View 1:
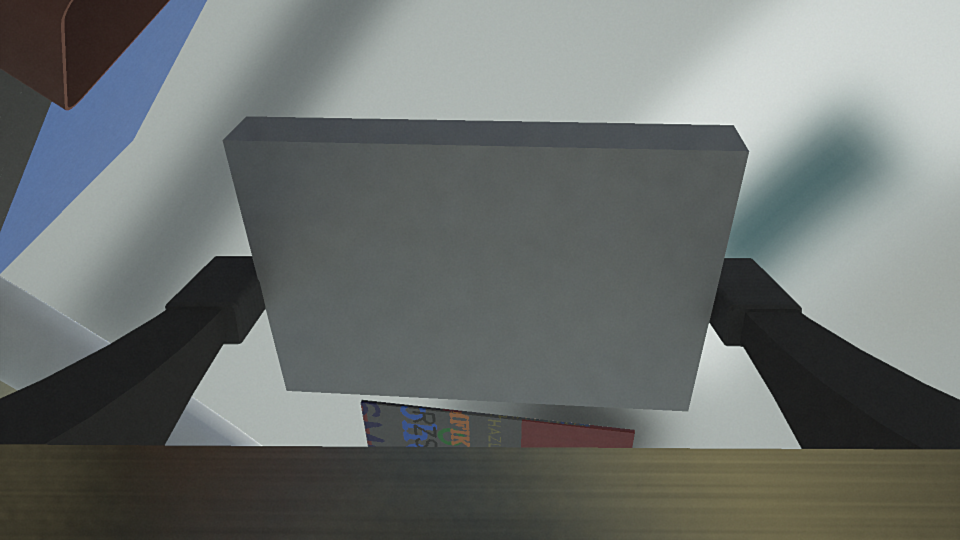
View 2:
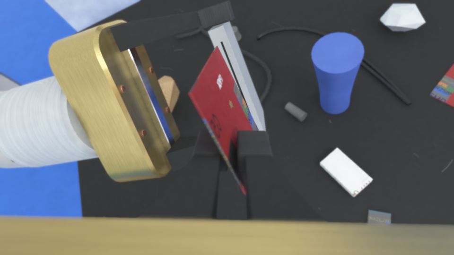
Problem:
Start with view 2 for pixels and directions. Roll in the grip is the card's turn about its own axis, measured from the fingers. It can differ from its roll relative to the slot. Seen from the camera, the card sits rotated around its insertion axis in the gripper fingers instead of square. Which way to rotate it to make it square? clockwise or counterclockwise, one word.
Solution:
clockwise
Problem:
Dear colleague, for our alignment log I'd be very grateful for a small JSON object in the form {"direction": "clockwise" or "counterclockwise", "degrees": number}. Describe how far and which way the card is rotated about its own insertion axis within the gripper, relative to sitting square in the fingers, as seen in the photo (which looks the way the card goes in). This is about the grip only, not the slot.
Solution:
{"direction": "counterclockwise", "degrees": 27}
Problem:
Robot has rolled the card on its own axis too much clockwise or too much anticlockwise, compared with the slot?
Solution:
anticlockwise
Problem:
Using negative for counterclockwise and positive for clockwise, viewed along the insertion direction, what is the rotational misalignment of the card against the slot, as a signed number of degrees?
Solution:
-4°
